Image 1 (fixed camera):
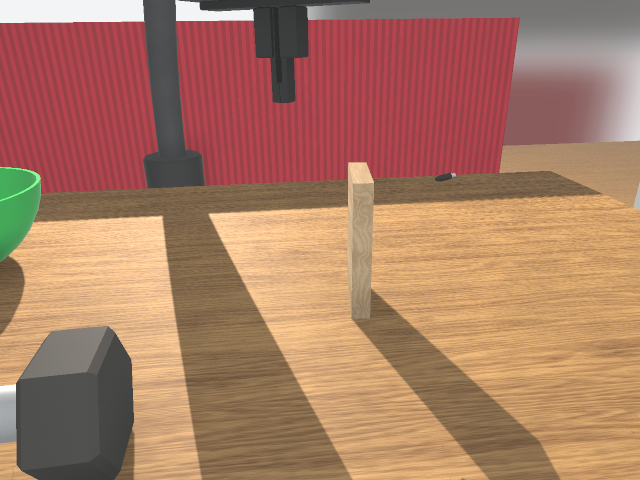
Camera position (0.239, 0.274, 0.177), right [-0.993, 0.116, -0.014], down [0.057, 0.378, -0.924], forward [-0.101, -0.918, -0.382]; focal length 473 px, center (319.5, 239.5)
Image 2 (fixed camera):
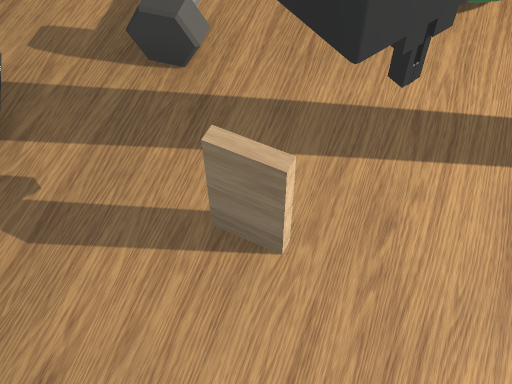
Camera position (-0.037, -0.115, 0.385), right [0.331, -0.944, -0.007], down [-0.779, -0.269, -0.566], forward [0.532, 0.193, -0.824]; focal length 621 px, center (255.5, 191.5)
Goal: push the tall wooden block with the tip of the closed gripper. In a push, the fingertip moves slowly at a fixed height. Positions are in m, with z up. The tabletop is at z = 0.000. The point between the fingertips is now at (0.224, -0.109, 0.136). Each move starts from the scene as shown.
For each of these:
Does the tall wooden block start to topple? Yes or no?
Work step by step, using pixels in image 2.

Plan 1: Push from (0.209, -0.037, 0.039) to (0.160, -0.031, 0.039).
Center of mass: (249, 194)
Path: (270, 168) to (238, 223)
The push is 0.039 m up, and the edge of the base is 0.007 m past the center of mass.
Tipping takes table friction over about 0.2, and most tables have more.
Answer: Yes

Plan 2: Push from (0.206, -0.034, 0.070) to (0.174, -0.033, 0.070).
Center of mass: (249, 194)
Path: (265, 141) to (246, 179)
The push is 0.070 m up, and the edge of the base is 0.007 m past the center of mass.
Tipping takes table friction over about 0.1, and most tables have more.
Answer: Yes
